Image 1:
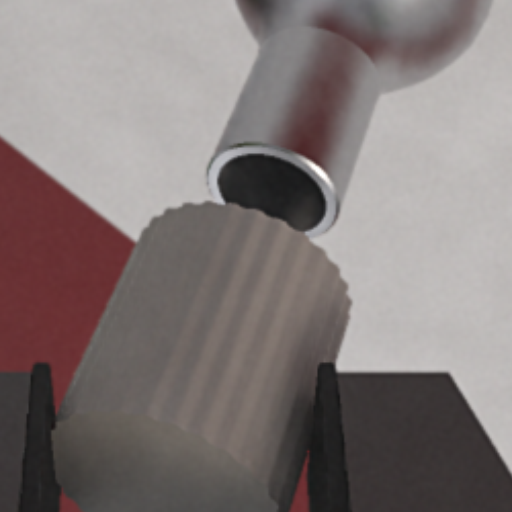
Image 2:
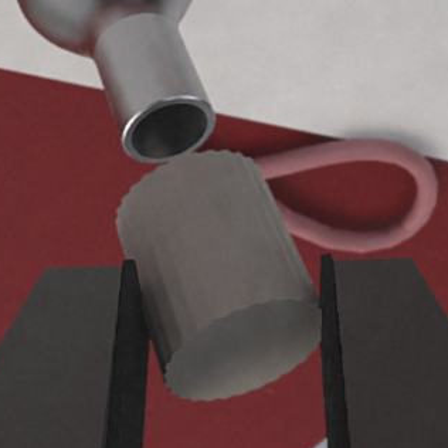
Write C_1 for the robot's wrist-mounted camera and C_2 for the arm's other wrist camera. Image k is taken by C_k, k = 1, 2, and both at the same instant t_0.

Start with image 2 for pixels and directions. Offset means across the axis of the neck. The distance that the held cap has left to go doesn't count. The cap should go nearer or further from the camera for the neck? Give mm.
Nearer, 0.8 mm.
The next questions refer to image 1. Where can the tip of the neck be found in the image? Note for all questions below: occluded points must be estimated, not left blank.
(271, 194)
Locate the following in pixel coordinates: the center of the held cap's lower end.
(242, 280)
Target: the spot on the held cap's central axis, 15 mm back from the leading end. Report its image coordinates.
(175, 452)
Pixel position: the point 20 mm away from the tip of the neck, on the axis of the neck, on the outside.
(189, 404)
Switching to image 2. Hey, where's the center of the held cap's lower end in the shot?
(190, 202)
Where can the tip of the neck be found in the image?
(169, 131)
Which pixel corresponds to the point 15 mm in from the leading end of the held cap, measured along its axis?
(237, 324)
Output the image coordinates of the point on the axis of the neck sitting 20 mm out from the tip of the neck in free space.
(227, 279)
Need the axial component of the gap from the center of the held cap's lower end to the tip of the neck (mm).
9.4 mm
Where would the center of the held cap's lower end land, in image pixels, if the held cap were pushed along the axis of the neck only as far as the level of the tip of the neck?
(166, 137)
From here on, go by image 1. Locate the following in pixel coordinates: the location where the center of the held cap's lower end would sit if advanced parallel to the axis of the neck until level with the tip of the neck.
(278, 188)
